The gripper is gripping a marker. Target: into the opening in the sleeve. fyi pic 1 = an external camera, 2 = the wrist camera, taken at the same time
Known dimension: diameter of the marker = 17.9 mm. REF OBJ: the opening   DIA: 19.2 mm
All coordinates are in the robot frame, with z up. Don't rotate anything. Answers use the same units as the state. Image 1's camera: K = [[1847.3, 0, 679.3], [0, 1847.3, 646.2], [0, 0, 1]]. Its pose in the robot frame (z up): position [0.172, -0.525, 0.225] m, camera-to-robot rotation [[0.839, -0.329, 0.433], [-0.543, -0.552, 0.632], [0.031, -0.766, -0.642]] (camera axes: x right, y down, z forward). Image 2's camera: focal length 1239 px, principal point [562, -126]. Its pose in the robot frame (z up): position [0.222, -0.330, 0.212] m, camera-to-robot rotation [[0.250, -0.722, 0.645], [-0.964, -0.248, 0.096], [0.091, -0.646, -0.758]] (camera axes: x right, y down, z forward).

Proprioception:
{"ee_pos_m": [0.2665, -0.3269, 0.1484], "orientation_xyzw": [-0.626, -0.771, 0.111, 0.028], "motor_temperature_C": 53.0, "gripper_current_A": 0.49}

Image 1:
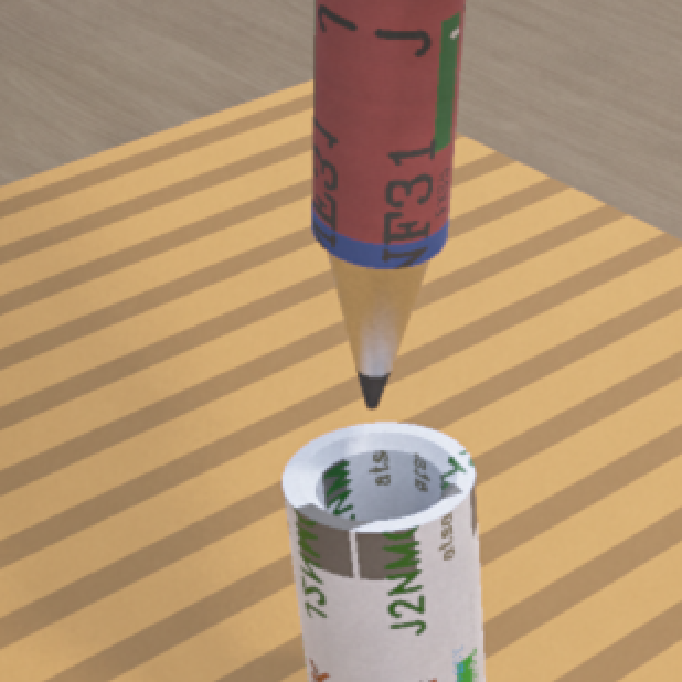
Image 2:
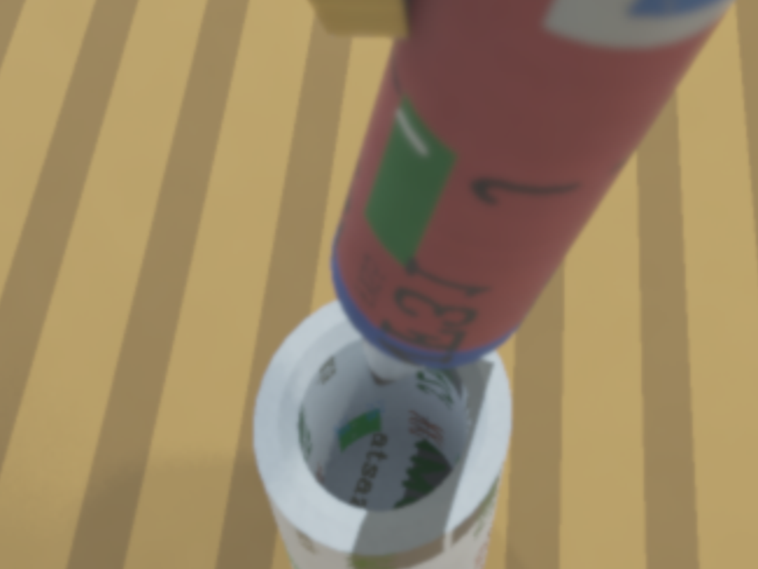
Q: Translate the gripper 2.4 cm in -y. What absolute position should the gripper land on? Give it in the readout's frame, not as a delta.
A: [0.2665, -0.3509, 0.1484]
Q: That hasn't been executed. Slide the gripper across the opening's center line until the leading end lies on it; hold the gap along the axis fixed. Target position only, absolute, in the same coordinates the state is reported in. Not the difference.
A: [0.2667, -0.3269, 0.1484]
